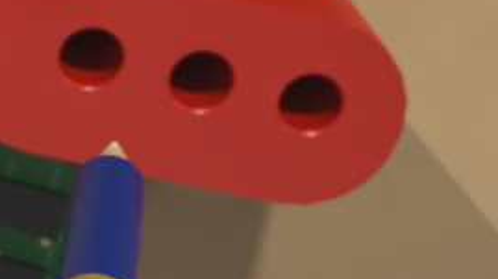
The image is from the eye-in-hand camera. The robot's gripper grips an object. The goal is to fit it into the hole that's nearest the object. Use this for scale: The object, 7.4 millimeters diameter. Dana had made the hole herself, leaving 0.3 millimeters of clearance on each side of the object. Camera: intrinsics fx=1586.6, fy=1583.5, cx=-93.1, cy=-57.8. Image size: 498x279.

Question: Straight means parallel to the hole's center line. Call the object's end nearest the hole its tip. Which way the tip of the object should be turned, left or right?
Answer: It should be turned to the left.

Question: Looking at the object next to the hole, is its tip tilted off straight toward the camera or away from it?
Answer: Its tip is tilted off away from the camera.
